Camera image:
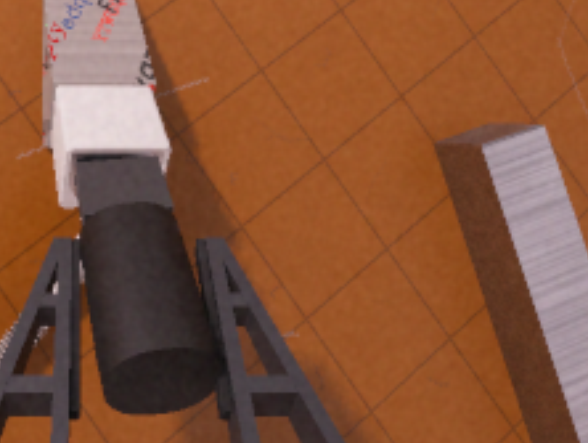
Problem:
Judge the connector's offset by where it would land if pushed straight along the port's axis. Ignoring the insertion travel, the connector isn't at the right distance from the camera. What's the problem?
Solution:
It's too close to the camera.

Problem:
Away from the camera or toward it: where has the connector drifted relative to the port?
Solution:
Toward it

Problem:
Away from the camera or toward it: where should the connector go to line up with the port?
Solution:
Away from it

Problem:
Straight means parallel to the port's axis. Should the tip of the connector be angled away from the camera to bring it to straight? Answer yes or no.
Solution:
no

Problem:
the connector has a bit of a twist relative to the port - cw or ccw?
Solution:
ccw

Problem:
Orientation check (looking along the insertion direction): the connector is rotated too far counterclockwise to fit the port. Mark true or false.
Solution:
True
